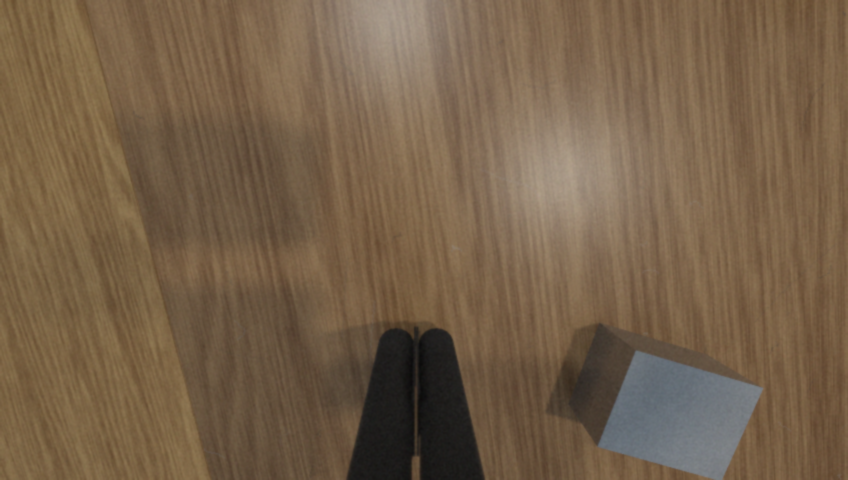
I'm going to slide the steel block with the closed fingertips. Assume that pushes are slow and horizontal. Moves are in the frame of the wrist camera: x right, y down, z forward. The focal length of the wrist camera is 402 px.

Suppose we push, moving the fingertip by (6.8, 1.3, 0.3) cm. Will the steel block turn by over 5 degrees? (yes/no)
no
